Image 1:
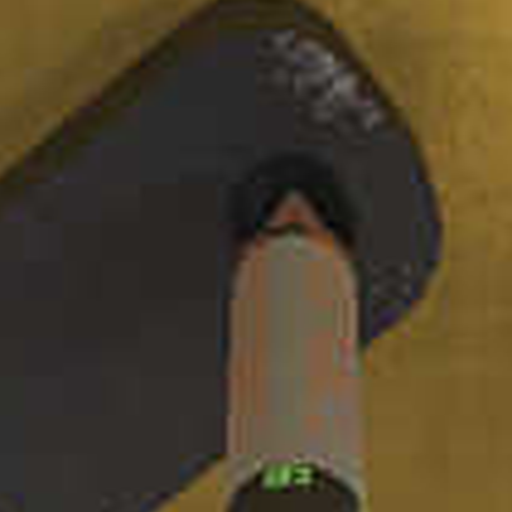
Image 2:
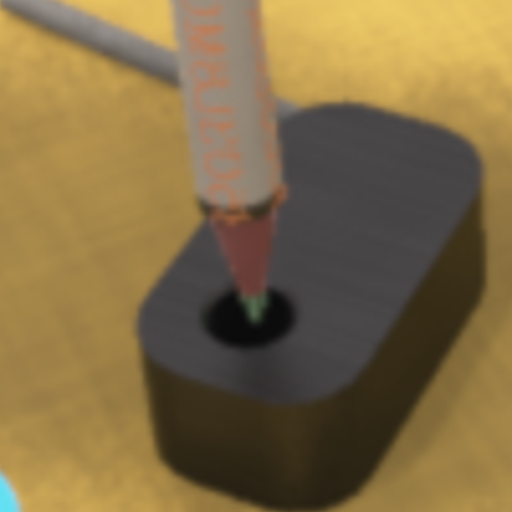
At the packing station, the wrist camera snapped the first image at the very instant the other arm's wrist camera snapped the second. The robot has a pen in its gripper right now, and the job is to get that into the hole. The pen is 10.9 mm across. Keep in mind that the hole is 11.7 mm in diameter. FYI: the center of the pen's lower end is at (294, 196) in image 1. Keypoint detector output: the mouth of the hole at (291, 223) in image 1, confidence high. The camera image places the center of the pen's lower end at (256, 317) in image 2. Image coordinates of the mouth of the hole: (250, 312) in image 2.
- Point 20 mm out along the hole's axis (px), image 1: (298, 280)
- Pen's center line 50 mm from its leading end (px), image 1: (294, 445)
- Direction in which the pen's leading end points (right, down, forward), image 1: [0.00, -0.63, 0.78]
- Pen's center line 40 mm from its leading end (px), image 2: (222, 56)
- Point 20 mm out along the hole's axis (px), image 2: (238, 202)
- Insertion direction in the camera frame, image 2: [0.02, 0.79, 0.61]
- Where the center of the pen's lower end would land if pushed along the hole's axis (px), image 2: (257, 328)
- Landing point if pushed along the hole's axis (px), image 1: (293, 191)
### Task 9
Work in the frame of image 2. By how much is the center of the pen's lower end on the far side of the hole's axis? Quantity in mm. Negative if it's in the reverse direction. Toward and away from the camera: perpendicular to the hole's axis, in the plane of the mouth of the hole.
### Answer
-3.0
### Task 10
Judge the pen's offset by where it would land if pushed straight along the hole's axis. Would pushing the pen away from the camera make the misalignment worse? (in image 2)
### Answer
No
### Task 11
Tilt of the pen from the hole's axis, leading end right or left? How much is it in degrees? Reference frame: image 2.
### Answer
Right, 1°
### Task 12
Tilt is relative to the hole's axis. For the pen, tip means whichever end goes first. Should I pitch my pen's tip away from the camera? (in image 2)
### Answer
Yes.
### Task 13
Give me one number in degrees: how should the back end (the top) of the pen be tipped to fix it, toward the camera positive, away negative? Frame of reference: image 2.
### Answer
+9°
